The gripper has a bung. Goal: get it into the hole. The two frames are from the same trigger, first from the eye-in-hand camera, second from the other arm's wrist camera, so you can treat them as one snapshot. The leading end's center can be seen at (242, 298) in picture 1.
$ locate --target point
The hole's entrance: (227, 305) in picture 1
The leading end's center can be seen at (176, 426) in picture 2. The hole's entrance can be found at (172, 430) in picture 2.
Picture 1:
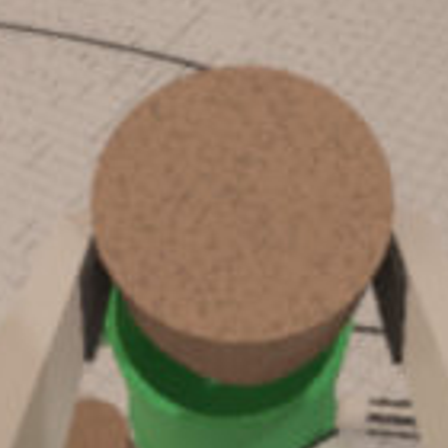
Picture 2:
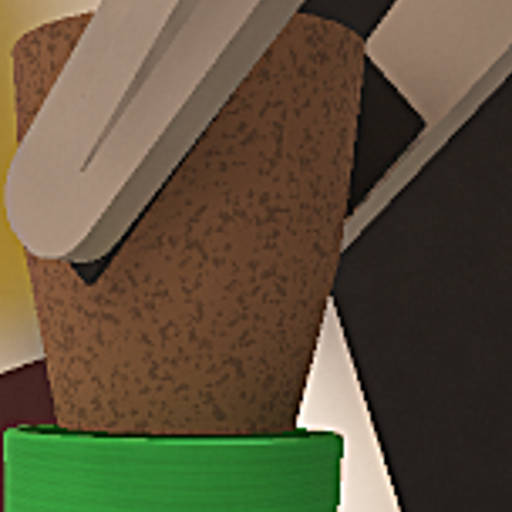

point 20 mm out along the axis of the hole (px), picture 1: (225, 250)
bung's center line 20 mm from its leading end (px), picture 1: (241, 243)
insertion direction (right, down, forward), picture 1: [0.07, 0.39, 0.92]
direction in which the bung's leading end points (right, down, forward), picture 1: [0.08, 0.39, 0.92]
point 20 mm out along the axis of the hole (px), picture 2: (178, 214)
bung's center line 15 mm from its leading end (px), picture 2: (180, 269)
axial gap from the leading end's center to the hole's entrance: 0.0003 m
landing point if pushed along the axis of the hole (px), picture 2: (176, 429)
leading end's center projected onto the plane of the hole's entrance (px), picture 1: (242, 298)
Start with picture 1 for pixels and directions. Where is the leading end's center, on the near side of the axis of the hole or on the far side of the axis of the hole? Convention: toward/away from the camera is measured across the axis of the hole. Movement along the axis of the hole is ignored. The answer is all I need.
far side
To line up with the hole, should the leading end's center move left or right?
left
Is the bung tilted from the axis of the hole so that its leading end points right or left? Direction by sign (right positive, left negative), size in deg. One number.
0
